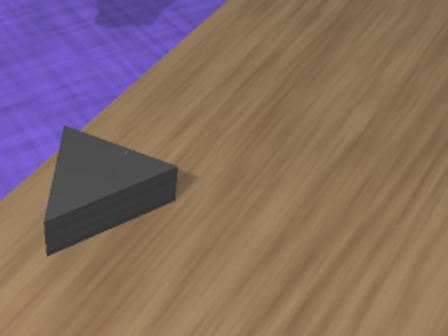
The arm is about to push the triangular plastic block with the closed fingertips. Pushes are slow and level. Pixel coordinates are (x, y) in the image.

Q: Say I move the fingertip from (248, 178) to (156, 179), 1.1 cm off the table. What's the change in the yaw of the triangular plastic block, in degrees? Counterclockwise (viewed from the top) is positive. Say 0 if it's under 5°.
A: 0

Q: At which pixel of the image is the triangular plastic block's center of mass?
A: (95, 186)

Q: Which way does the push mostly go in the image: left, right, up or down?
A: left
